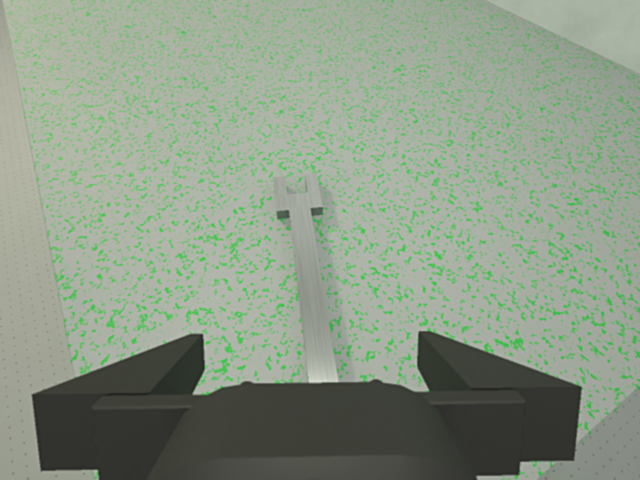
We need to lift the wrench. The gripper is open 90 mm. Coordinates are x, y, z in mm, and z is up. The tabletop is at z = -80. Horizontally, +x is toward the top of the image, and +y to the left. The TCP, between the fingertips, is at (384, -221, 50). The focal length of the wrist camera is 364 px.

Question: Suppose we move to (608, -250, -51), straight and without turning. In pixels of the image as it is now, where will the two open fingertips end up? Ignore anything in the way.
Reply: (298, 169) and (387, 169)

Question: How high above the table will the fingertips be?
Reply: 29 mm

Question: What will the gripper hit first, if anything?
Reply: Nothing

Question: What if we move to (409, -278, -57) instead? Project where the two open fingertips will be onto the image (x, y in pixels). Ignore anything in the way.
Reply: (329, 370) and (457, 368)

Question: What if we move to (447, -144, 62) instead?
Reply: (66, 215) and (248, 215)

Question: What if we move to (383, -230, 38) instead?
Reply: (229, 362) and (430, 359)

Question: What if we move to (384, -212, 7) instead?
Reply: (205, 381) and (380, 378)
